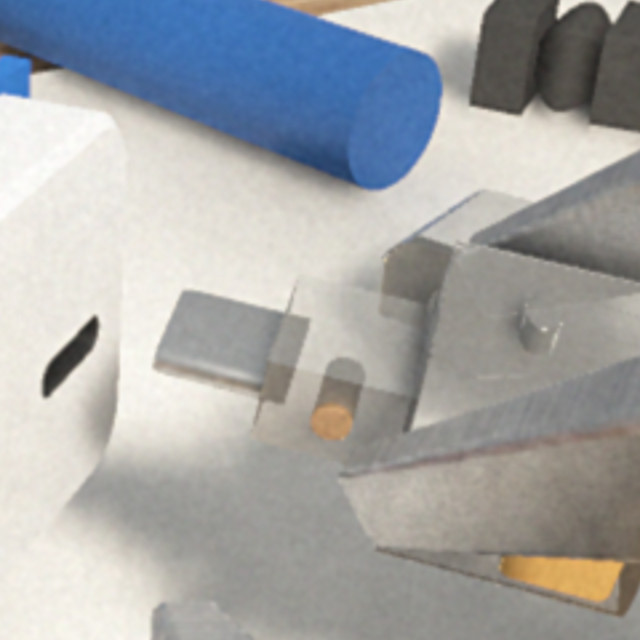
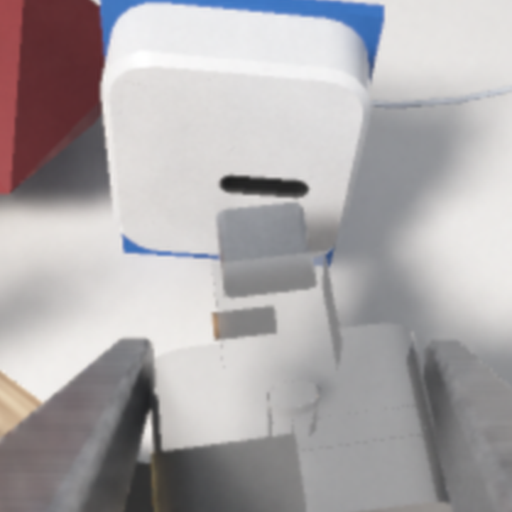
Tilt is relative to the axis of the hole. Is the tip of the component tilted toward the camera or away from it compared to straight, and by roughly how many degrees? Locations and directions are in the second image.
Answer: Toward the camera, 7°
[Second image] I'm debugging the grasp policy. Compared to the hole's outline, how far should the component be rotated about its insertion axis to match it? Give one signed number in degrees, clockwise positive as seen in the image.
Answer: 5°
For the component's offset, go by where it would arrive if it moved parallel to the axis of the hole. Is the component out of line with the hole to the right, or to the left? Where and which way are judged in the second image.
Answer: left
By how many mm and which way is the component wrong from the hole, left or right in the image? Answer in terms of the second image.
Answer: 0.8 mm left
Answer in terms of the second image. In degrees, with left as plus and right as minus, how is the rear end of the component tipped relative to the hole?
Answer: -9°
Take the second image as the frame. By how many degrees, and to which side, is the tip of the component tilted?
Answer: 9° to the left
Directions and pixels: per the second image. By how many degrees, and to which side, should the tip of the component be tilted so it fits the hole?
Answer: 9° to the right
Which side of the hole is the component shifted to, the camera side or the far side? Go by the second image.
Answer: The camera side, 8.5 mm.
